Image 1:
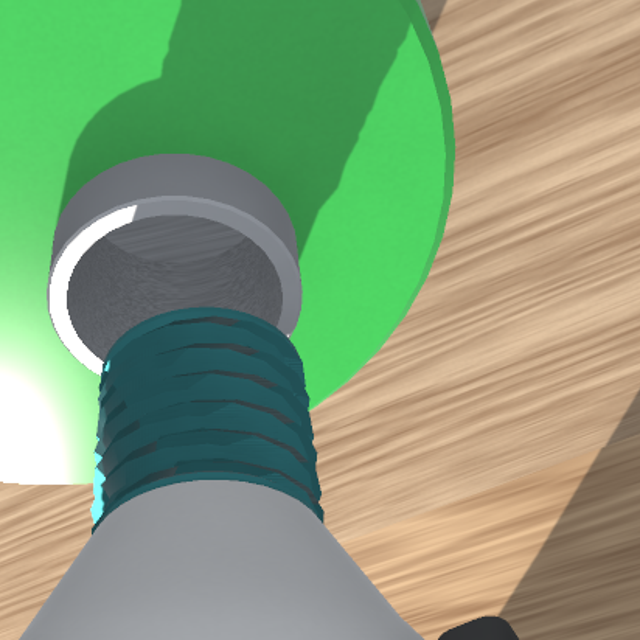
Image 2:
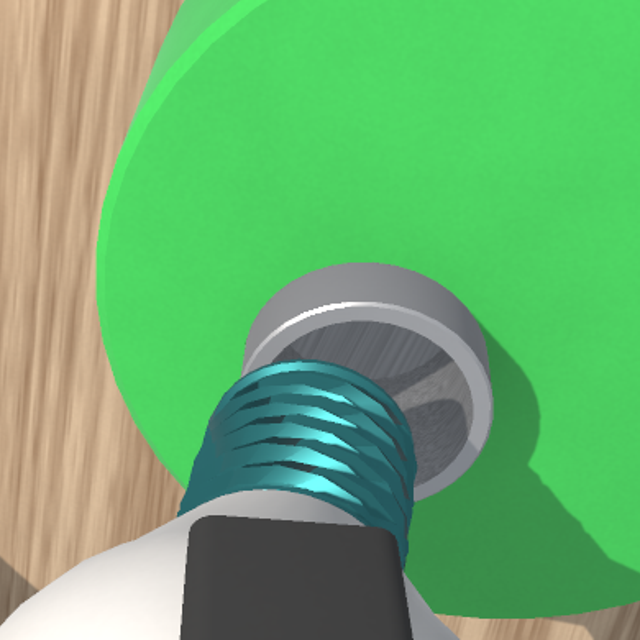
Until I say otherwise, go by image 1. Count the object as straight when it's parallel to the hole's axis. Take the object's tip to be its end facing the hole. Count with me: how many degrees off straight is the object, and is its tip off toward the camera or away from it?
5 degrees, toward the camera.
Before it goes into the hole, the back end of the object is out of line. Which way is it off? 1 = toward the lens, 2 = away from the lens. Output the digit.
2
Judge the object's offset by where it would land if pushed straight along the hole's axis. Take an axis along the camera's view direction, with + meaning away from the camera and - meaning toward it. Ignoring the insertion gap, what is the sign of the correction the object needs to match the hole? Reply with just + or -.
-
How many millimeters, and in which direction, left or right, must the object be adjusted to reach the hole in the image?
3.3 mm, left
